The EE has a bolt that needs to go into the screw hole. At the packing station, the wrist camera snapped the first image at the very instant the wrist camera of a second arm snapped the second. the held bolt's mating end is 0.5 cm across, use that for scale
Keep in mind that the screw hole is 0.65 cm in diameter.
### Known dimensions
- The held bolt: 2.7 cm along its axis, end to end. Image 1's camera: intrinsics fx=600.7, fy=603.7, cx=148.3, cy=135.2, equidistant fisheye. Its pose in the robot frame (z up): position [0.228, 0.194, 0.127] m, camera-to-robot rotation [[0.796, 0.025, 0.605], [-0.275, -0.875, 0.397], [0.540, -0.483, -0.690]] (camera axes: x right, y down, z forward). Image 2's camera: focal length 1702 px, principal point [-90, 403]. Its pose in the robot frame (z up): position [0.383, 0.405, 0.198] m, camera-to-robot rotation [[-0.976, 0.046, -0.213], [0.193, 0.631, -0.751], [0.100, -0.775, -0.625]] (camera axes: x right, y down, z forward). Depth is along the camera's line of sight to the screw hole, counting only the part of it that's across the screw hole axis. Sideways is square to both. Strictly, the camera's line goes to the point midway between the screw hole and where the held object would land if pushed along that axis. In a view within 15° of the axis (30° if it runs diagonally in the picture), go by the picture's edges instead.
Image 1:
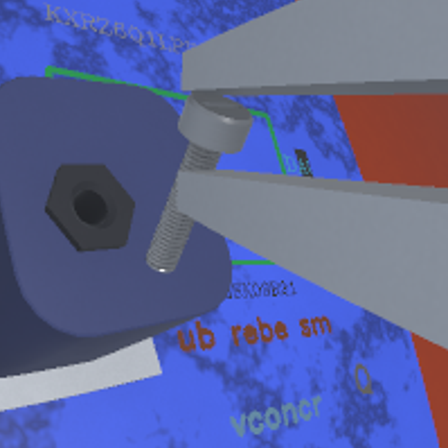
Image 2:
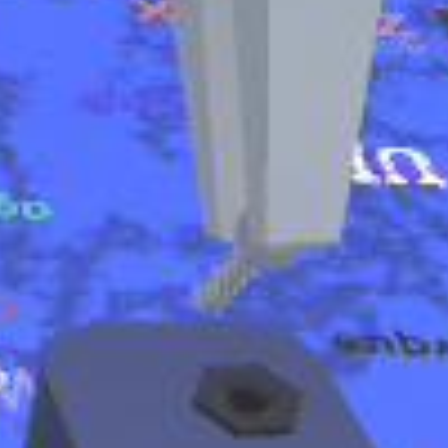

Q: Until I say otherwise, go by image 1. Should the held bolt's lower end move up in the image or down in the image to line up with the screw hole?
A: Up
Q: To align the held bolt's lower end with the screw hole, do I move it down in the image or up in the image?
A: Up
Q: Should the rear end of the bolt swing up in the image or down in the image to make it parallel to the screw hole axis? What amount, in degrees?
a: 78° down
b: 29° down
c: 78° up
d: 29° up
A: b
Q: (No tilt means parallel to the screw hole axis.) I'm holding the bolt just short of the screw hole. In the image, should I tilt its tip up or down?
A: Up
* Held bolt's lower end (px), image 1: [160, 263]
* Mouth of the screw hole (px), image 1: [93, 204]
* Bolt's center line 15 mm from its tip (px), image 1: [192, 181]
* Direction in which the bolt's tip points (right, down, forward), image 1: [-0.30, 0.87, 0.39]
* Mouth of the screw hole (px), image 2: [248, 395]
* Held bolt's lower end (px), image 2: [207, 298]
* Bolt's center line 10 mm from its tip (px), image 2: [232, 272]
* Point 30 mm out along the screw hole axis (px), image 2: [298, 224]
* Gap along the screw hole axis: 8.0 mm
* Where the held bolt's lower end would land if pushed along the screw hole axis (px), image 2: [196, 341]
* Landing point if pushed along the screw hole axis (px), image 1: [133, 279]
